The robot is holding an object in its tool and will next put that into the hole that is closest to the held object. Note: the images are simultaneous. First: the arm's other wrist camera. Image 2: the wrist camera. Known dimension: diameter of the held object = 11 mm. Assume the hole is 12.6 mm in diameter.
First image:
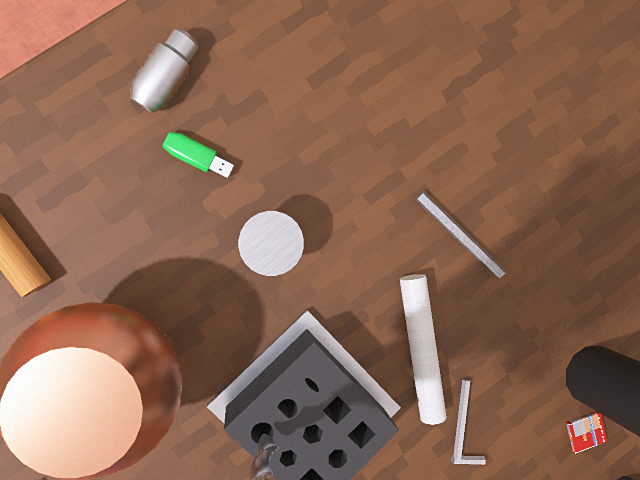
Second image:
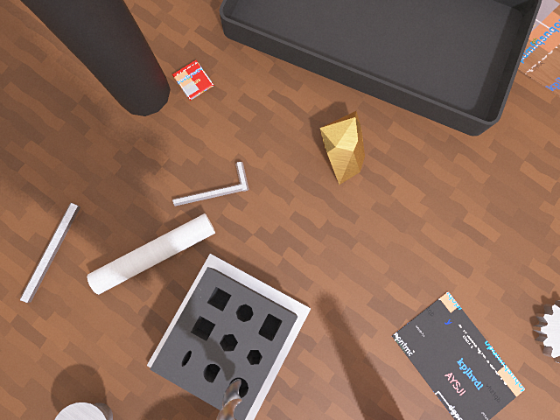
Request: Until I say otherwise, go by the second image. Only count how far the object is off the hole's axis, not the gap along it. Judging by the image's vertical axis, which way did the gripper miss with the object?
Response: Up

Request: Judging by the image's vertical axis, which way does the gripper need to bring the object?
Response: Down

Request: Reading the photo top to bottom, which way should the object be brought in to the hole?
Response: Toward the bottom

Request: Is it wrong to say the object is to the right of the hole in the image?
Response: Yes

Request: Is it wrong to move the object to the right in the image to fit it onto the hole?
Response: No

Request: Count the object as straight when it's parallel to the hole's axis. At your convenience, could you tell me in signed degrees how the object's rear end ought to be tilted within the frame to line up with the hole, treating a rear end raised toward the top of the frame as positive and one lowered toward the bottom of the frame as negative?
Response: +10°
